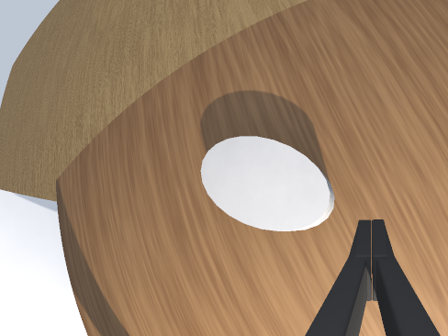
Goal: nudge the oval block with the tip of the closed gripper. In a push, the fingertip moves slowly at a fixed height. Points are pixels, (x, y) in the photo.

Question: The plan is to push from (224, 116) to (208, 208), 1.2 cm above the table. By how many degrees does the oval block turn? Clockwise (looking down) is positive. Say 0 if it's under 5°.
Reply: -34
